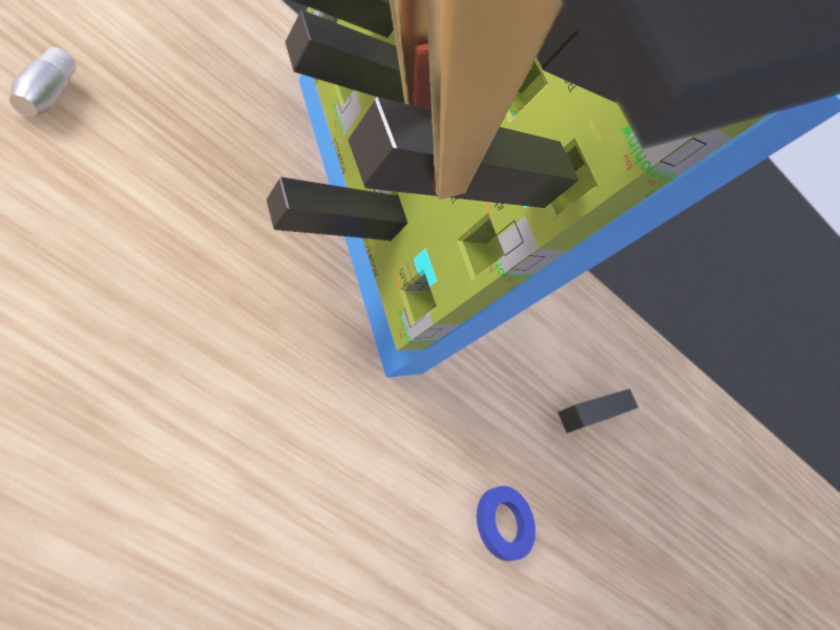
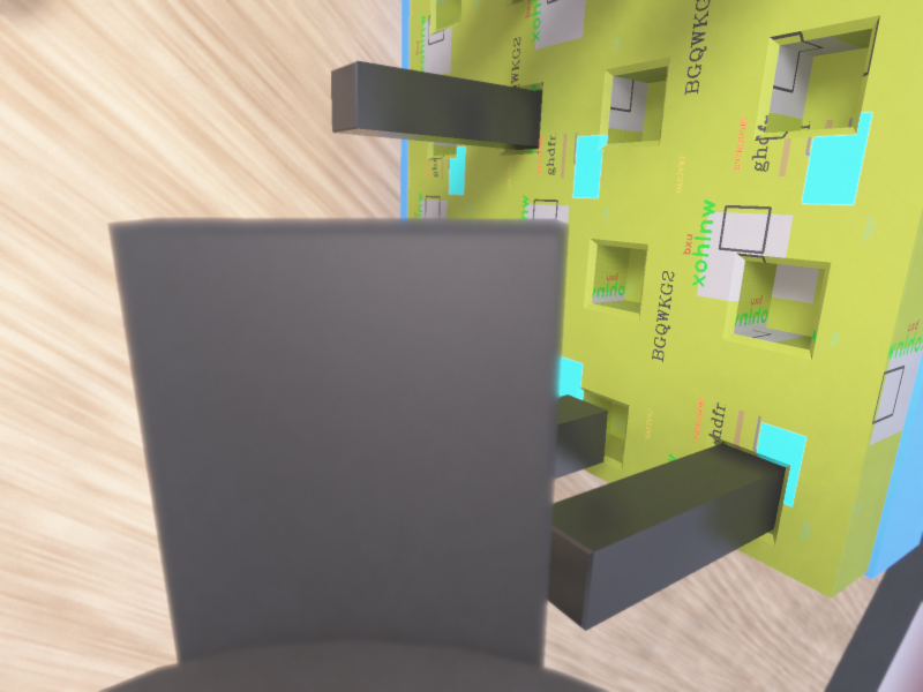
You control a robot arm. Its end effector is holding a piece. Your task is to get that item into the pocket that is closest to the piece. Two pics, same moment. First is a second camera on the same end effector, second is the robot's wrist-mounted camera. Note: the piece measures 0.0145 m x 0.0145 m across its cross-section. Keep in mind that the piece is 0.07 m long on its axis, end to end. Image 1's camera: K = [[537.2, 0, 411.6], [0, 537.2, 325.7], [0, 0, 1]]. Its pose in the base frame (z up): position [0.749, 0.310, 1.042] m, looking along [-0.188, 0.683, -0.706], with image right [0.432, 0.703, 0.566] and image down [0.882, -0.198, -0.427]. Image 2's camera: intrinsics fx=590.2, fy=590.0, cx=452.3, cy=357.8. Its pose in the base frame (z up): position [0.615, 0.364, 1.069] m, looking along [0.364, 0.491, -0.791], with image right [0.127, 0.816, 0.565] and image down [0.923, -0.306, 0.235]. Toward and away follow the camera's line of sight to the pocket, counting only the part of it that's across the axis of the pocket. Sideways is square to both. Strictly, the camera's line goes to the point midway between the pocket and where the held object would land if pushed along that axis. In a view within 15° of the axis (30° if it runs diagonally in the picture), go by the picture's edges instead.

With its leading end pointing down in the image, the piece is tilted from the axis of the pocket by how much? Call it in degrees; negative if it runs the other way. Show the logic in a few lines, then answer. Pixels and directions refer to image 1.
Leading end at [553, 175]
50 mm back along its center line: [433, 154]
If it were straight, that would be at [434, 146]
The difference has a component of 8.6 px down in the image
At about 4.12 px/mm, that's 8.6 / 4.12 = 2.1 mm
Its rear end leans asin(2.1 / 50) = 2° that way, so its leading end points up in the image
Answer: -2
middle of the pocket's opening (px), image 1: [563, 180]
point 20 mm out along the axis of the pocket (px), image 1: [523, 170]
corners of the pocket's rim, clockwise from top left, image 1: [536, 175], [572, 144], [592, 185], [553, 214]
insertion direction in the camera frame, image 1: [0.77, -0.03, 0.64]
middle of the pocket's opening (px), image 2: [598, 427]
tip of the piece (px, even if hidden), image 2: [586, 427]
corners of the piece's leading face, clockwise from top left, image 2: [570, 396], [607, 411], [603, 459], [567, 441]
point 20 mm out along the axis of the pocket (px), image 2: [544, 442]
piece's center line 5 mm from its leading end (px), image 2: [573, 431]
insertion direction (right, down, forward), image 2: [0.82, -0.12, 0.55]
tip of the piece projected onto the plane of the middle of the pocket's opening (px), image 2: [598, 423]
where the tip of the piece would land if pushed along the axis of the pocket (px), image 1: [562, 177]
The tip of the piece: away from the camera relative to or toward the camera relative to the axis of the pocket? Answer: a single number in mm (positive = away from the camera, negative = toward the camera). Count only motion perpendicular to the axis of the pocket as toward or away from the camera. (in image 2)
-0.5
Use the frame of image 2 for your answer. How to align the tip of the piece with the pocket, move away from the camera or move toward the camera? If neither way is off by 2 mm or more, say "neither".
neither
